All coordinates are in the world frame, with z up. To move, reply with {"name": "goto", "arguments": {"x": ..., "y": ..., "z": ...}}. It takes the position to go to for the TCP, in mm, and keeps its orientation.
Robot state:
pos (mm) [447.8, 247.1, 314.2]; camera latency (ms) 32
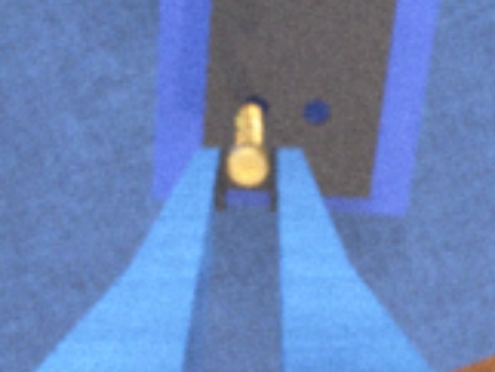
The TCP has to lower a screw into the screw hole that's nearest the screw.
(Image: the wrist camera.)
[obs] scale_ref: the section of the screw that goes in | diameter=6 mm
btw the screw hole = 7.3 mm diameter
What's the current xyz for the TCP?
[447.8, 247.1, 314.2]
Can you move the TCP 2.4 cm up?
{"name": "goto", "arguments": {"x": 447.8, "y": 247.1, "z": 338.2}}
